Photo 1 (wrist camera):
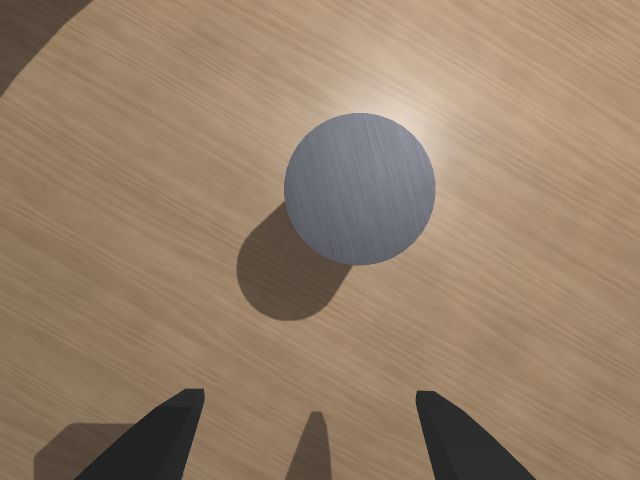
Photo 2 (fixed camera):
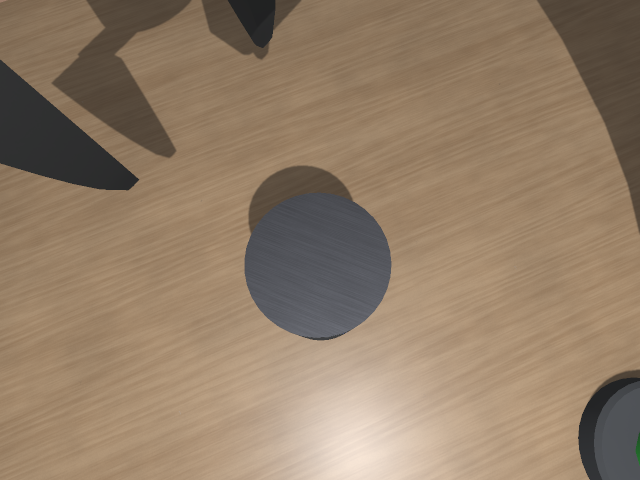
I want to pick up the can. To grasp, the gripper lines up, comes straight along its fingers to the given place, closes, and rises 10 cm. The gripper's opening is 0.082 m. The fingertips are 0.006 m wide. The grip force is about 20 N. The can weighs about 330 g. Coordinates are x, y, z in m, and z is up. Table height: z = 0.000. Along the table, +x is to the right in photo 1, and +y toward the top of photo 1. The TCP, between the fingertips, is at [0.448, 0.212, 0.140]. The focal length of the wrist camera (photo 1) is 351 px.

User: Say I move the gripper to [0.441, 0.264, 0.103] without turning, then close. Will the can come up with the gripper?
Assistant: No.

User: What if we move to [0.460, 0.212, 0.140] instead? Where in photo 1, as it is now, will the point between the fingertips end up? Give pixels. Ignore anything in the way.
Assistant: [341, 393]

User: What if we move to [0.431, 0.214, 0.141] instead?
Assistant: [265, 390]

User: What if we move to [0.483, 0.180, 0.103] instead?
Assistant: [380, 421]

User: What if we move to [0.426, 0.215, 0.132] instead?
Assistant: [257, 376]
